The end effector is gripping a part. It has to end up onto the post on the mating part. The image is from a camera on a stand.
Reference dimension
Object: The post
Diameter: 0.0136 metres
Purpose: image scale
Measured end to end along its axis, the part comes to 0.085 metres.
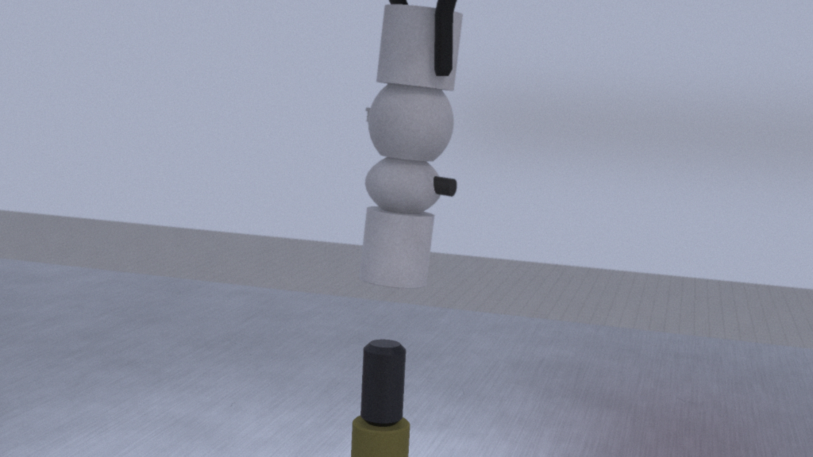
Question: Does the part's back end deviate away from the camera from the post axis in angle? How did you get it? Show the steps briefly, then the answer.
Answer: If it were straight, the part would be seen about 78° from end-on
It's seen about 80° from end-on
Its back end leans 80 - 78 = 2° away from the camera, so its bottom points toward the camera
=> yes
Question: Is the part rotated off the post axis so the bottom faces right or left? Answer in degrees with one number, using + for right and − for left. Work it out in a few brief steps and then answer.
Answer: Bottom at (392, 281)
50 mm back along its center line: (410, 123)
If it were straight, that would be at (400, 122)
The difference has a component of 10.6 px right
At about 3.24 px/mm, that's 10.6 / 3.24 = 3.3 mm
Its back end leans asin(3.3 / 50) = 4° that way, so its bottom points left
=> -4
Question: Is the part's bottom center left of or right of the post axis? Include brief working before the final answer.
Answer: Bottom at (392, 281), post at (385, 343)
Gap along the axis ≈ 20.0 mm
Pushed straight on, it lands at (389, 343)
Its miss has a component of 4.7 px right
Scale that way ≈ 3.14 px/mm
Offset = 4.7 / 3.14 = 1.5 mm
=> right
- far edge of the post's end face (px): (385, 339)
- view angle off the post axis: 75°
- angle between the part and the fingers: 7°
